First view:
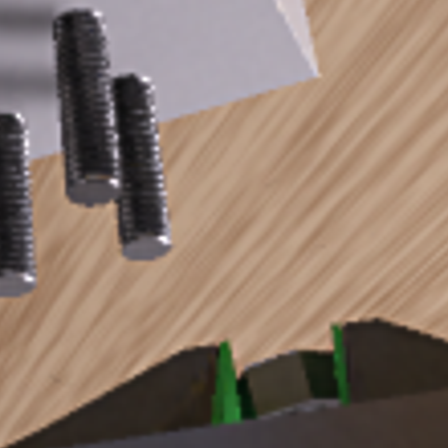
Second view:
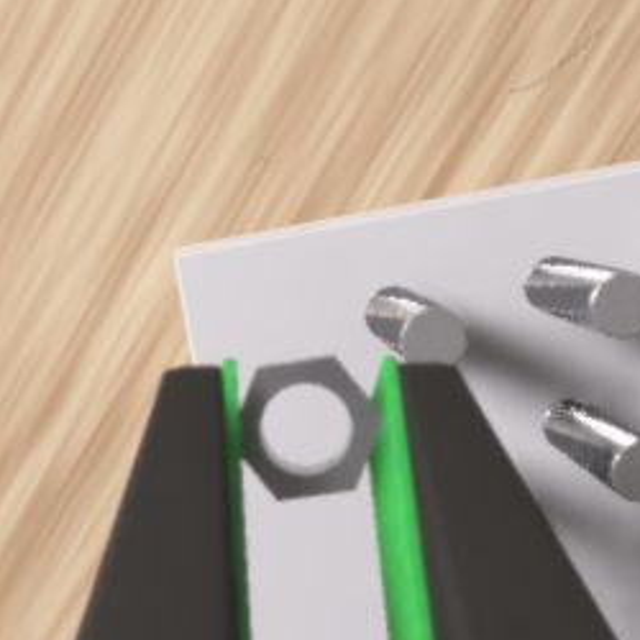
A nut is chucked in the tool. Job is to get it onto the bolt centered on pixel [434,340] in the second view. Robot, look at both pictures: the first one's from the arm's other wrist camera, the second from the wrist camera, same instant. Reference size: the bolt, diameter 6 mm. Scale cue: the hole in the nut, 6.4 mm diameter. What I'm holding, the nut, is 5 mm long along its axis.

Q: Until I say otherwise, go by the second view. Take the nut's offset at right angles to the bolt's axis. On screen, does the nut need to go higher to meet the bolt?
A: Yes

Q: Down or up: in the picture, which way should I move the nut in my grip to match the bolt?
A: up

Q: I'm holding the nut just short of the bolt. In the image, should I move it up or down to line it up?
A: up

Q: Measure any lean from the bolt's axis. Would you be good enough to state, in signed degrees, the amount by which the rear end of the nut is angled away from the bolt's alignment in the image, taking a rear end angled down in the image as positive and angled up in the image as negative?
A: -5.9°

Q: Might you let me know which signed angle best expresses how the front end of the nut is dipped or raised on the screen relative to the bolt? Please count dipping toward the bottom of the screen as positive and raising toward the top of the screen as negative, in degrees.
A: +5.9°

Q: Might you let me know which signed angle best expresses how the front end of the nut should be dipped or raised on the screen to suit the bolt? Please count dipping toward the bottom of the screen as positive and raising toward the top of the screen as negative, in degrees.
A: -5.9°

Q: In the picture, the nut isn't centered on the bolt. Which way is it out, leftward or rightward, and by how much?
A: Leftward, 12.7 mm

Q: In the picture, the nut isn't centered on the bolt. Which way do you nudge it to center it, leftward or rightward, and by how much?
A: Rightward, 12.7 mm

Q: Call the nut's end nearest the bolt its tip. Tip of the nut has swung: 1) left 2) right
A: 2

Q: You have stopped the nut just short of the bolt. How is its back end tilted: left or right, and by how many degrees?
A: Left, 6.1°
